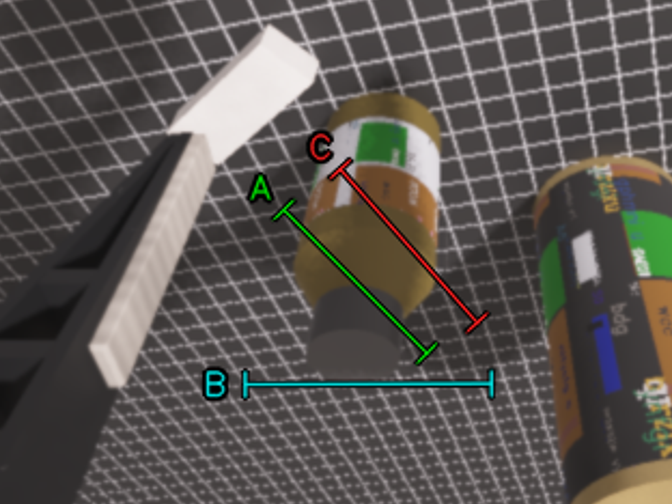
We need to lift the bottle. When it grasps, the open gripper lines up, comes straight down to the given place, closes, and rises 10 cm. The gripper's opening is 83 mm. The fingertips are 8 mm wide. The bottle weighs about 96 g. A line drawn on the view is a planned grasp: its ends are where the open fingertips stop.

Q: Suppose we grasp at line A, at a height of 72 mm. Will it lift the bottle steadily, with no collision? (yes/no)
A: yes
